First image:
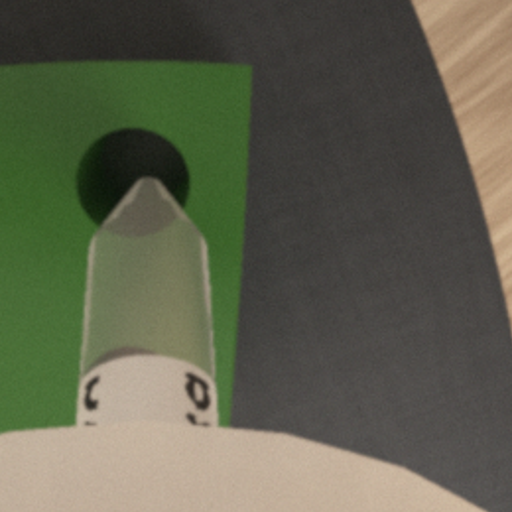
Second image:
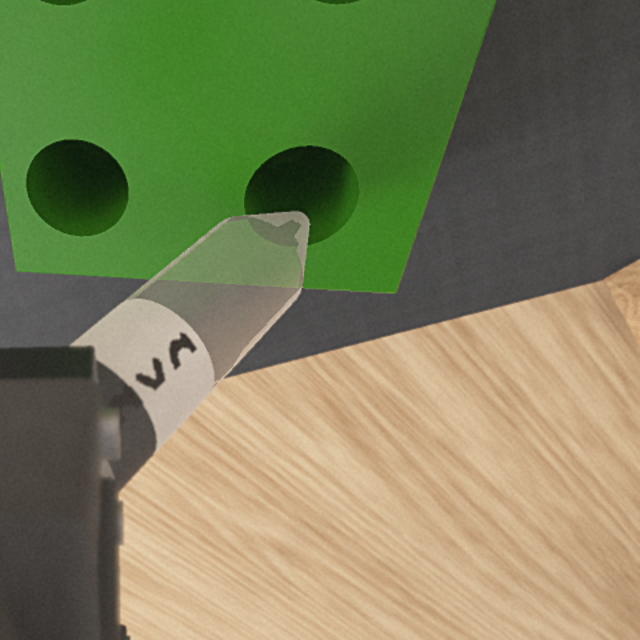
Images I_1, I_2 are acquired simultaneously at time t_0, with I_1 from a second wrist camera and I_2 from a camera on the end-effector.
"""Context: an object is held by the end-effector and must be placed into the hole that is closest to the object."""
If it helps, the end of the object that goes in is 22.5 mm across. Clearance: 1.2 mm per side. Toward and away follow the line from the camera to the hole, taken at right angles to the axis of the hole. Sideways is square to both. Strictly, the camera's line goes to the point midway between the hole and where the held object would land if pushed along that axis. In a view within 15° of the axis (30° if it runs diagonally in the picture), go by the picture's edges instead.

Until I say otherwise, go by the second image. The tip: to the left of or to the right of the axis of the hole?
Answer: Left
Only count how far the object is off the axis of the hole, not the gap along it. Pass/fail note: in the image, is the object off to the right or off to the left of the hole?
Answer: Off to the left
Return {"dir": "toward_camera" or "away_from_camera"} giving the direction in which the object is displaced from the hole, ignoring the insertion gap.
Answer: {"dir": "away_from_camera"}
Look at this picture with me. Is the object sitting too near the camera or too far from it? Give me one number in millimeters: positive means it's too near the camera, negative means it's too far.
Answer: -3.4 mm
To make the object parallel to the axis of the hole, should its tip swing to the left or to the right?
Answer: Left
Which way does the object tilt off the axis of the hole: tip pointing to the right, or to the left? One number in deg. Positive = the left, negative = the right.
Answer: -30
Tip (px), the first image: (148, 187)
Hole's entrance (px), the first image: (132, 183)
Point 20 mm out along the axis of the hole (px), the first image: (124, 198)
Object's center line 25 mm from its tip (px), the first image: (148, 271)
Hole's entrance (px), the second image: (300, 199)
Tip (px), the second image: (297, 222)
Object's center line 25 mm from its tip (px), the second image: (240, 277)
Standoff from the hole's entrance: 4.2 mm
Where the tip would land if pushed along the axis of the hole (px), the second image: (296, 213)
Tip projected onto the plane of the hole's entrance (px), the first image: (149, 184)
